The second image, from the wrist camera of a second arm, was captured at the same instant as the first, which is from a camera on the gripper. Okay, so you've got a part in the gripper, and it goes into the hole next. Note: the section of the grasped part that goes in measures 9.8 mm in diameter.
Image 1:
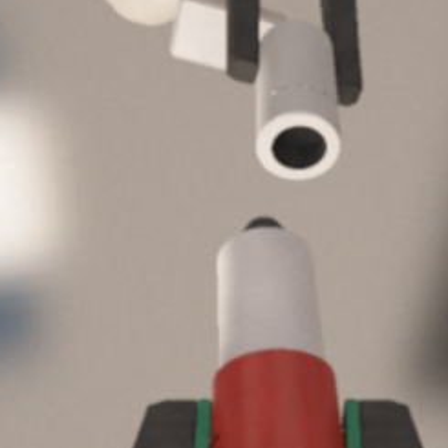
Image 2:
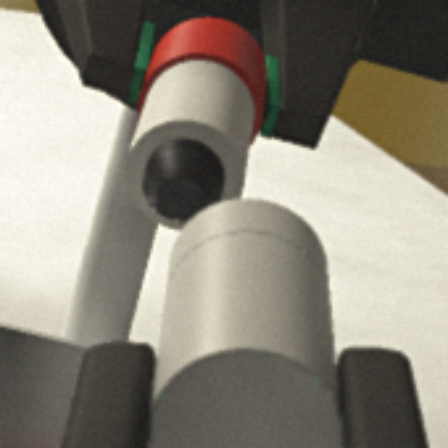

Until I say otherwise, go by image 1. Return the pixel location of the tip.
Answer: [263, 229]
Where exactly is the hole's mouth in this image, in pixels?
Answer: [299, 148]
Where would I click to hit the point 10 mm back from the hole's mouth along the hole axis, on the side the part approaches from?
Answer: [300, 185]
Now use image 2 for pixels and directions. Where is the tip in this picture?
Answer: [179, 198]
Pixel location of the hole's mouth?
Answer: [248, 269]
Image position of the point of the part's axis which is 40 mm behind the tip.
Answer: [206, 86]
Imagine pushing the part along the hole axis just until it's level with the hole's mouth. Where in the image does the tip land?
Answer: [166, 308]
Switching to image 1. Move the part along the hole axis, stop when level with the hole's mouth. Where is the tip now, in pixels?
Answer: [263, 119]
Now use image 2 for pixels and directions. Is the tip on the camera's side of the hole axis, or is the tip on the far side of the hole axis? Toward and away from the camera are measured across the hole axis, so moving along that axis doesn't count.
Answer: far side
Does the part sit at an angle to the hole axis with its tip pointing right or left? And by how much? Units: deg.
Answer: left, 3°
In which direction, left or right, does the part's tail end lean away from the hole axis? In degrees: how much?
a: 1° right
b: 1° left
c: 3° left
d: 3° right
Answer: d
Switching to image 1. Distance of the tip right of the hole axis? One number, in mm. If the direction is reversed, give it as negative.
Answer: -6.5
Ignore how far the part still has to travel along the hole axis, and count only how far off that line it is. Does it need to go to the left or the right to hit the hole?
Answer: right
